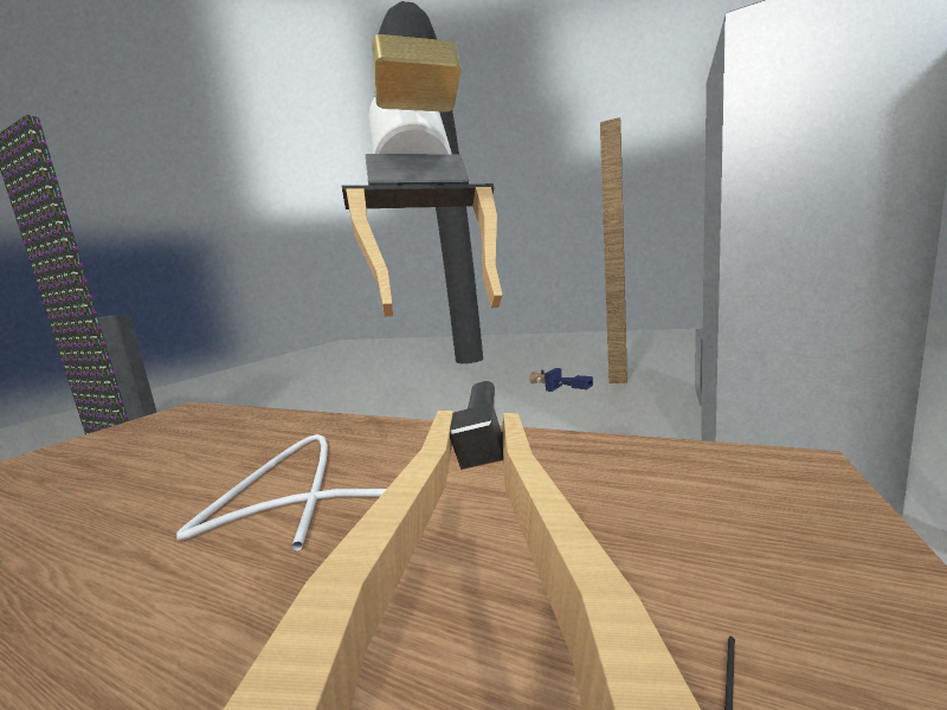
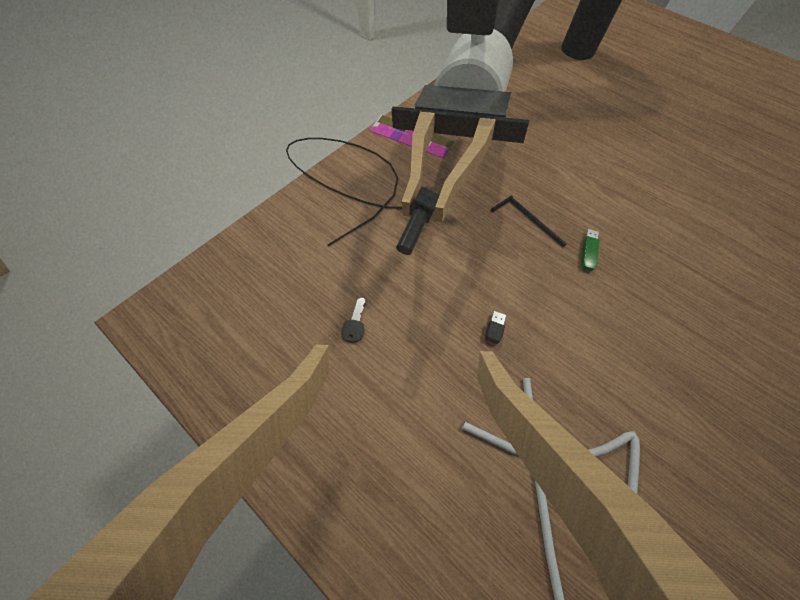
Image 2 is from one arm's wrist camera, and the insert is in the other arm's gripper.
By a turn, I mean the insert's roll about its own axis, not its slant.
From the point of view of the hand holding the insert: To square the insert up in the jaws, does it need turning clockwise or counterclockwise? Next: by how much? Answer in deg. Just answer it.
clockwise, 18 degrees
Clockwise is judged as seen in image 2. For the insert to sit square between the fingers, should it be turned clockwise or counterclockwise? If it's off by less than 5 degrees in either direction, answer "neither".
counterclockwise
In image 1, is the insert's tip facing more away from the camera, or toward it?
away
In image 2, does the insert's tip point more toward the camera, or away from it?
toward
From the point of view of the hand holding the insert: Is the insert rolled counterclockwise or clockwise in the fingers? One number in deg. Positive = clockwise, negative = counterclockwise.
-18
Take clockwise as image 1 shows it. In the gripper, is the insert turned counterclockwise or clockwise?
counterclockwise
